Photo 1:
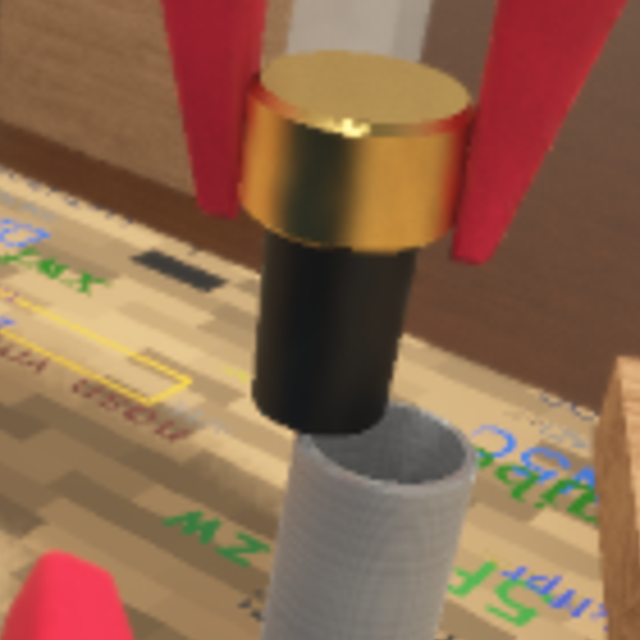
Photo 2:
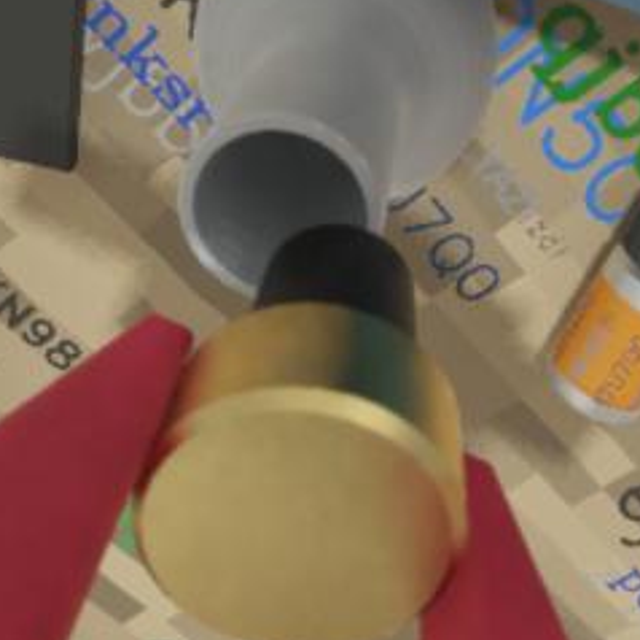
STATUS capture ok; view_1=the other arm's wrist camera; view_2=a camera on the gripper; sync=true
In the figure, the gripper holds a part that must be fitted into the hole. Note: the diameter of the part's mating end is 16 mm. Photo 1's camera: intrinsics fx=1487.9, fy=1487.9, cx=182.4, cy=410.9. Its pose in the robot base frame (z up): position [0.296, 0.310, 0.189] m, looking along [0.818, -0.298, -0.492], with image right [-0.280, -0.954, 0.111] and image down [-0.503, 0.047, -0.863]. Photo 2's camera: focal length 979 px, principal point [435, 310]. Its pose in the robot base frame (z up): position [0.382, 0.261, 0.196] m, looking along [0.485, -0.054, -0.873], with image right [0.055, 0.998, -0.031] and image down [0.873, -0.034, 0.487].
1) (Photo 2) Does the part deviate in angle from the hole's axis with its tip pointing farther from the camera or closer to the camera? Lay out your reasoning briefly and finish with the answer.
If it were straight, the part would be seen about 29° from end-on
It's seen about 27° from end-on
Its tail end leans 29 - 27 = 2° closer to the camera, so its tip points farther from the camera
Answer: farther
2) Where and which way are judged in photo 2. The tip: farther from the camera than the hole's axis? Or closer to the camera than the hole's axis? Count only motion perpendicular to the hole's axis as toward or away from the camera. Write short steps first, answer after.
Photo 2: tip at [338, 293], hole at [280, 214]
Photo 1: tip at [318, 399], hole at [387, 441]
Let g be the gap along the axis, d the offset away from photo 2's camera, and s the offset to the right in photo 2
s ≈ 7.7 mm
In photo 2 it looks 4.9 mm out along the axis: 0.44 g + 0.9 d - 0.08 s = 4.9
In photo 1 it looks 2.9 mm out along the axis: 0.87 g + 0.49 d - 0.05 s = 2.9
Solving: g = 0.4 mm, d = 5.9 mm
Answer: farther
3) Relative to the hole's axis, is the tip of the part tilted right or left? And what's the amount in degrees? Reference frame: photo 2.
left, 2°
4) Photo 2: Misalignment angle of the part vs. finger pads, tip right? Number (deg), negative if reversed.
0
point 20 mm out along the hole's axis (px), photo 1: [423, 271]
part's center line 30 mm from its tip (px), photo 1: [355, 144]
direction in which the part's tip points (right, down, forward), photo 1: [-0.07, 0.85, 0.52]
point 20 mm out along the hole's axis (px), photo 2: [236, 318]
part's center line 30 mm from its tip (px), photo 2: [307, 482]
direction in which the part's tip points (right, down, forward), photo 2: [-0.01, -0.46, 0.89]
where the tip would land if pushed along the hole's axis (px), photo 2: [339, 291]
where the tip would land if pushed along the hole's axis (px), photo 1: [318, 404]
